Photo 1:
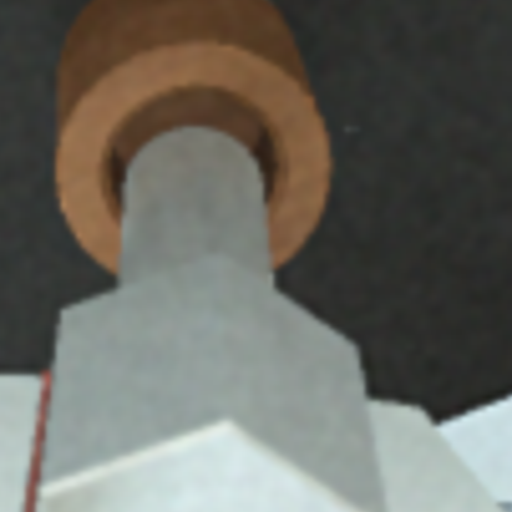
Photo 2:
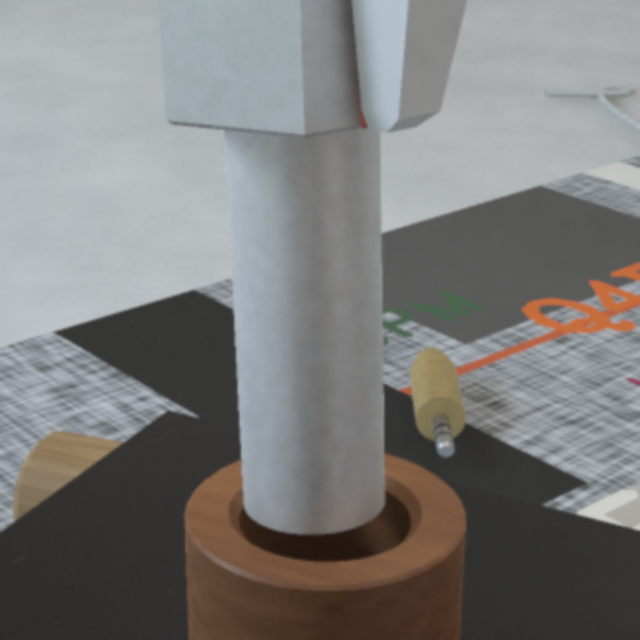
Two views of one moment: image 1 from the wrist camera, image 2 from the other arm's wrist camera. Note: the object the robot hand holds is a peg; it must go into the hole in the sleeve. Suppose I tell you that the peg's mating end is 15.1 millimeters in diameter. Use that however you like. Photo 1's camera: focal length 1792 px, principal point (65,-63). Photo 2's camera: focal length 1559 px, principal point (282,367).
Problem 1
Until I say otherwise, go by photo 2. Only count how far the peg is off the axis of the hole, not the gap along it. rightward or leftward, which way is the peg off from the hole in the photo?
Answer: leftward
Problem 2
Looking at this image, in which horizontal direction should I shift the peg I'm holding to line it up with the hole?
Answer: To the right.
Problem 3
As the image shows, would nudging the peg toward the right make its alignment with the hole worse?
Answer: No
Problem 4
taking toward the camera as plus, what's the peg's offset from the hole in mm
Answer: +1 mm
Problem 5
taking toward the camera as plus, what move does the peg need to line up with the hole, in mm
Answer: -1 mm
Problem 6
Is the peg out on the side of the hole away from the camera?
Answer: No
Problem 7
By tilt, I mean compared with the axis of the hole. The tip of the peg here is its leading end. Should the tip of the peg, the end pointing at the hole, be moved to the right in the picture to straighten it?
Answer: No
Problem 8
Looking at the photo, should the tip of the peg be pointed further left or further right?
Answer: It should be pointed further left.
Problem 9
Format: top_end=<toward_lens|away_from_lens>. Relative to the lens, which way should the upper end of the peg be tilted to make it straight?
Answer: top_end=toward_lens
